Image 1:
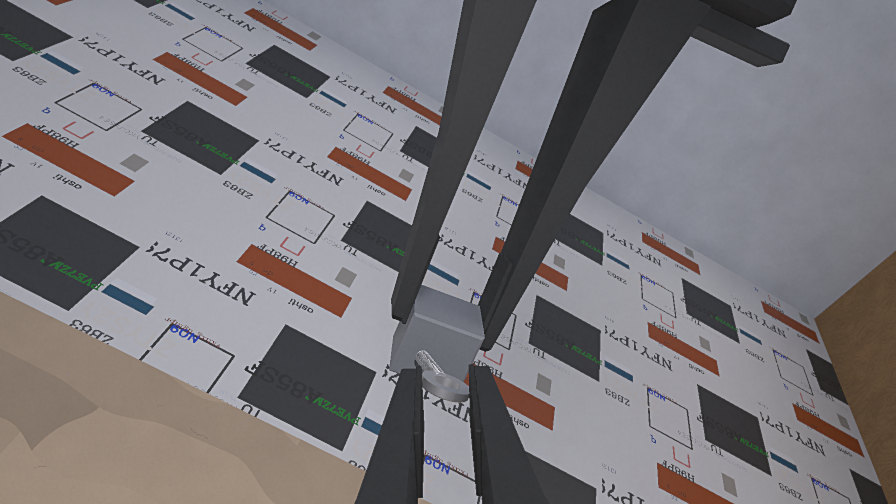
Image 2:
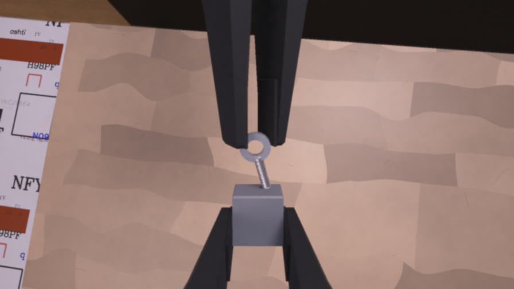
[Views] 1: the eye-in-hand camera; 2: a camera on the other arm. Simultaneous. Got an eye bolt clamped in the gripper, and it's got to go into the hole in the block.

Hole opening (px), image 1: [422, 362]
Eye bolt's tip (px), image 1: [421, 356]
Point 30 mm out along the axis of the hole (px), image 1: [420, 427]
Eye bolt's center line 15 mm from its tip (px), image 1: [439, 379]
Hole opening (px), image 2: [264, 187]
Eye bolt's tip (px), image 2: [266, 187]
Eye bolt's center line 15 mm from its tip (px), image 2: [257, 156]
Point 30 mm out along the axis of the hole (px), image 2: [264, 119]
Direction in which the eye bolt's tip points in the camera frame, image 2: [0.25, 0.90, 0.37]
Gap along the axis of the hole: 1 mm
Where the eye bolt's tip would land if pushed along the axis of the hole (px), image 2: [266, 188]
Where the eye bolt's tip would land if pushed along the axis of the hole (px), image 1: [421, 355]

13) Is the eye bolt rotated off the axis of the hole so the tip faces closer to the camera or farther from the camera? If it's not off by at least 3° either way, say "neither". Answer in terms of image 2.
Farther

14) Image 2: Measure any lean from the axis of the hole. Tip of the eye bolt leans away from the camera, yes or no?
Yes

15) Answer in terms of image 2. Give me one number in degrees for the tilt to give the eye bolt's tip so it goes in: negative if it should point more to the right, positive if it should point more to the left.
+14.4°

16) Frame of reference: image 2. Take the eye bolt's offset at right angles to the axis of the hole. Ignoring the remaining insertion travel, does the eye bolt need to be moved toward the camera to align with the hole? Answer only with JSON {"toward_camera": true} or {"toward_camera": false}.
{"toward_camera": false}

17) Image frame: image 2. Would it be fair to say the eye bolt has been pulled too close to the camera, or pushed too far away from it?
pulled

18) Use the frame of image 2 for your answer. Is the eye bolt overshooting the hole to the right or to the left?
right

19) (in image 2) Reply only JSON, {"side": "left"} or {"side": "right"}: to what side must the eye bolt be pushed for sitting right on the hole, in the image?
{"side": "left"}

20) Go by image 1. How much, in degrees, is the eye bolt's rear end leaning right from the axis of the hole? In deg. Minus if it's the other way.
18.0

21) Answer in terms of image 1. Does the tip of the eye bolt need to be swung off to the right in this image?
Yes.

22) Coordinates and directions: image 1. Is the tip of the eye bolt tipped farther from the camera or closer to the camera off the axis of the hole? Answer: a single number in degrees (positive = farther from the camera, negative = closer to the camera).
6.6

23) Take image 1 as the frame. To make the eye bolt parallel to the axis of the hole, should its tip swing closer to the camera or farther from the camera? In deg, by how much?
6.6° closer
